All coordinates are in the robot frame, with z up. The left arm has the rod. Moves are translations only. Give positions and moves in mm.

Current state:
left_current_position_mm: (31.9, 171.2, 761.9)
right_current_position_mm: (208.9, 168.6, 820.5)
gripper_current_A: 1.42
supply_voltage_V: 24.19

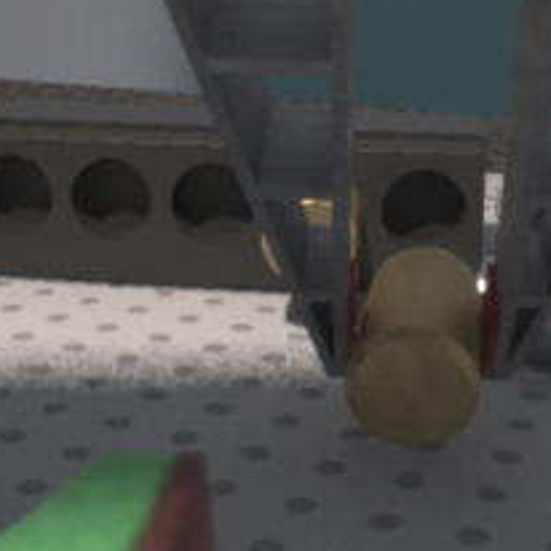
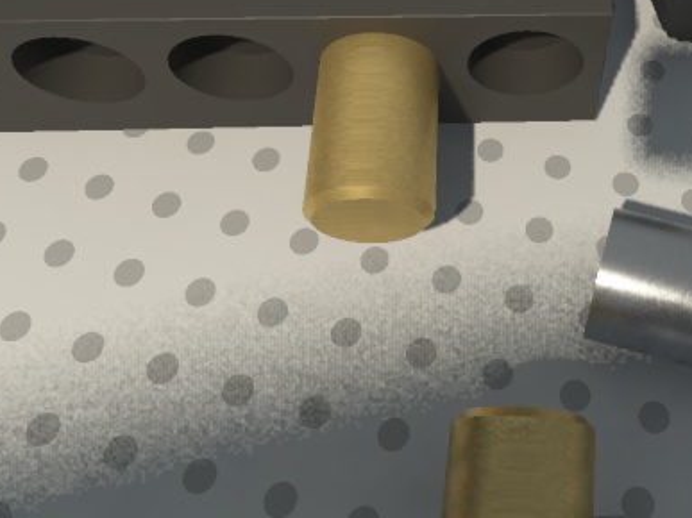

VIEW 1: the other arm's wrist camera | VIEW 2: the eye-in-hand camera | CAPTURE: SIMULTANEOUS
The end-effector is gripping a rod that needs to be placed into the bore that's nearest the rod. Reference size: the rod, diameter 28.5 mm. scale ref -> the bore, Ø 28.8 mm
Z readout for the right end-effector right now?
820.5
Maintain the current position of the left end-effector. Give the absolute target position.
(31.9, 171.2, 761.9)
